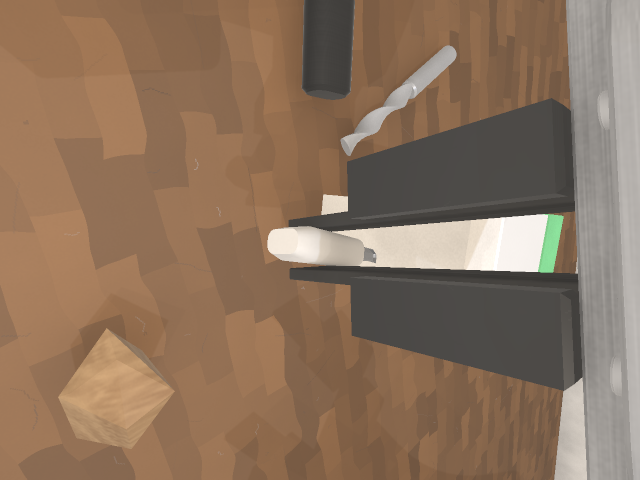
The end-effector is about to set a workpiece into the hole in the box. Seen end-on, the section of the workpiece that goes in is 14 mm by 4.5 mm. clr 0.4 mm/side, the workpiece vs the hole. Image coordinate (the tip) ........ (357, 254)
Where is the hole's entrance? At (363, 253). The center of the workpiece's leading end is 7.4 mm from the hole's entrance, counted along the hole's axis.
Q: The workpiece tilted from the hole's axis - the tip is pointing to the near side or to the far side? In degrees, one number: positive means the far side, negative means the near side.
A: 17

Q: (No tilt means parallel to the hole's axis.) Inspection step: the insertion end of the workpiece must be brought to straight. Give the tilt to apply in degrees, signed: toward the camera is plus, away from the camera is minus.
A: 17°

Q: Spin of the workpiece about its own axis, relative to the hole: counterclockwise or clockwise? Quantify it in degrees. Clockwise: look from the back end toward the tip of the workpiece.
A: 11 degrees counterclockwise

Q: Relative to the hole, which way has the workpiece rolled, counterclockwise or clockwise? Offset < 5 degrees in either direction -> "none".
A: Counterclockwise

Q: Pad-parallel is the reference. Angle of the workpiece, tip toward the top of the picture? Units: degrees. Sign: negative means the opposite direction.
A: -7

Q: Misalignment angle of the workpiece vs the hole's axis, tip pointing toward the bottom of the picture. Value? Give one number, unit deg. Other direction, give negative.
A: 6

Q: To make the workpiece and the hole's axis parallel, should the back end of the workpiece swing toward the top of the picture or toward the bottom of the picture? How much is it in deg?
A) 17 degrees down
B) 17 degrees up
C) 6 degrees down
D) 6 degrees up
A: C

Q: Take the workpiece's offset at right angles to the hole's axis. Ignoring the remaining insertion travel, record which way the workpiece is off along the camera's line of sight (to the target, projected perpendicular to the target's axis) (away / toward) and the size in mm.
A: Toward, 4.0 mm

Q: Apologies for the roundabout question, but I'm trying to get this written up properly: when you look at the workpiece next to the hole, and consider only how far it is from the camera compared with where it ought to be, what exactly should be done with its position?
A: Move it farther from the camera

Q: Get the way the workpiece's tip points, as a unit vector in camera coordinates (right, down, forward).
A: [0.57, 0.12, 0.81]

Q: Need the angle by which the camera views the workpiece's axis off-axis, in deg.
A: 29

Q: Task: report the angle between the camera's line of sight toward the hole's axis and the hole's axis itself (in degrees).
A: 44

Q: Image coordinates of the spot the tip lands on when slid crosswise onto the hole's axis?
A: (349, 253)

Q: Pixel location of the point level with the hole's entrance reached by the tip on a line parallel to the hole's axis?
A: (370, 254)

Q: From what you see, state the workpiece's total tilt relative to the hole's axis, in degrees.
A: 18
